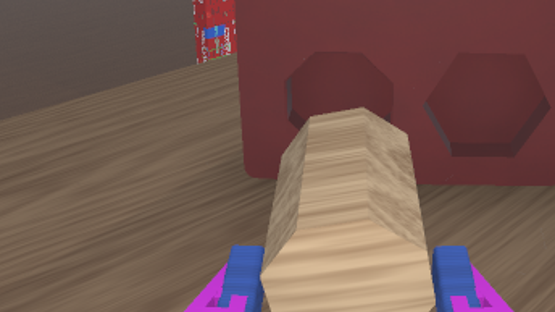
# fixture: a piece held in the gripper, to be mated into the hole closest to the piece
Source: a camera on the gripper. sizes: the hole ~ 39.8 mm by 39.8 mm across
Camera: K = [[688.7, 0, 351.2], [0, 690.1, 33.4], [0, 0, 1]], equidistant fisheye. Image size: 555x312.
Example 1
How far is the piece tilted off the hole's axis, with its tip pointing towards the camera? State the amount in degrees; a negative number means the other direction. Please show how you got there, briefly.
If it were straight, the piece would be seen about 30° from end-on
It's seen about 29° from end-on
Its tail end leans 30 - 29 = 1° nearer to the camera, so its tip points further from the camera
So: -1

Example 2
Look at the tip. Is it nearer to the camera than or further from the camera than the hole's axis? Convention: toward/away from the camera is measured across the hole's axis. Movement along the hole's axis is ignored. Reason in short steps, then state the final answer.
Tip at (349, 168), hole at (338, 103)
Gap along the axis ≈ 57.7 mm
Pushed straight in, it lands at (359, 93)
Its miss has a component of 13.8 px nearer to the camera
Scale that way ≈ 2.42 px/mm
Offset = 13.8 / 2.42 = 5.7 mm
So: Nearer

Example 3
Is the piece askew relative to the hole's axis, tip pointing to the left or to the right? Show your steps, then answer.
Tip at (349, 168)
50 mm back along its center line: (349, 269)
If it were straight, that would be at (334, 269)
The difference has a component of 14.4 px to the right
At about 4.22 px/mm, that's 14.4 / 4.22 = 3.4 mm
Its tail end leans asin(3.4 / 50) = 4° that way, so its tip points to the left
So: Left

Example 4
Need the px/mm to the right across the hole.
2.6

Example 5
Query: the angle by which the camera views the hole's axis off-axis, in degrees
24

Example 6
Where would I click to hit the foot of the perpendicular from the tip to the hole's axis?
(322, 179)
